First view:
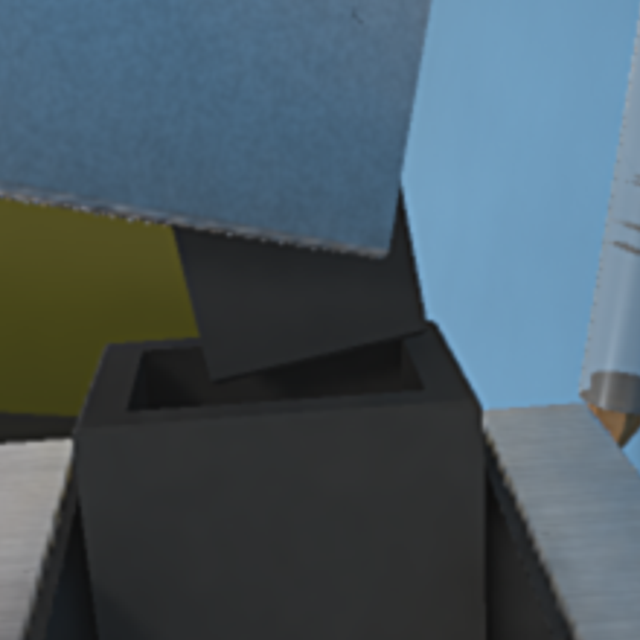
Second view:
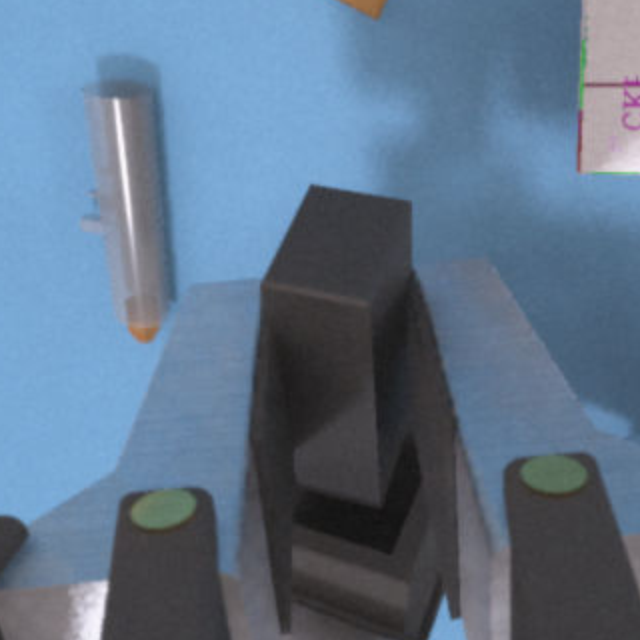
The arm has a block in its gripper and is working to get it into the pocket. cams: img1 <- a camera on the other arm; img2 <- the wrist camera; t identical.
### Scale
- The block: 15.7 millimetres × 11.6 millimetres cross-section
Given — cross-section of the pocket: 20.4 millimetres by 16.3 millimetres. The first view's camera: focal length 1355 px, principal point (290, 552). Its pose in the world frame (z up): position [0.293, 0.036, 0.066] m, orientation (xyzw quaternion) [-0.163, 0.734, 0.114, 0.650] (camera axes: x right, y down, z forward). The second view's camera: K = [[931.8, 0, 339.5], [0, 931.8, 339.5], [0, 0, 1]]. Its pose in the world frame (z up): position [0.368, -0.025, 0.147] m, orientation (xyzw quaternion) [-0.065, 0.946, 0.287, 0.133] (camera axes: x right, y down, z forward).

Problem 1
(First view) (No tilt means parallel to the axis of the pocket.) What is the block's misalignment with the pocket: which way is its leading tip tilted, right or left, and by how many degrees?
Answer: Right, 9 degrees
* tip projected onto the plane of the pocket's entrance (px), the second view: (356, 458)
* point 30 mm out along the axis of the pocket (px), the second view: (362, 311)

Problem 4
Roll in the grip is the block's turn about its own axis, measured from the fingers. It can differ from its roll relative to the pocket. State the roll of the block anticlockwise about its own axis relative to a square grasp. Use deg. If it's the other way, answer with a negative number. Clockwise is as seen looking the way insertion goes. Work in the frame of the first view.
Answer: -22

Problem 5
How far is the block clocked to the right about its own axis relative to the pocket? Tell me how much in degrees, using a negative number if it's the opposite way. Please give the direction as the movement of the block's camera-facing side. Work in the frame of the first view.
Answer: 3
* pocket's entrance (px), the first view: (273, 368)
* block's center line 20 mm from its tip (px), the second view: (348, 363)
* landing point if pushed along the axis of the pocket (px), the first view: (314, 360)
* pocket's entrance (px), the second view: (359, 477)
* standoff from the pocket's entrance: 1.4 mm
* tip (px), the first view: (313, 341)
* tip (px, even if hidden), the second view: (356, 451)
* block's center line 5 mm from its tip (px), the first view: (298, 276)

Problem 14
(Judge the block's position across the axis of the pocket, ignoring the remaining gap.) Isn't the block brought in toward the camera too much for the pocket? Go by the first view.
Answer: No

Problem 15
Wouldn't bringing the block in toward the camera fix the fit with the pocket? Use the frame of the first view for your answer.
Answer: Yes
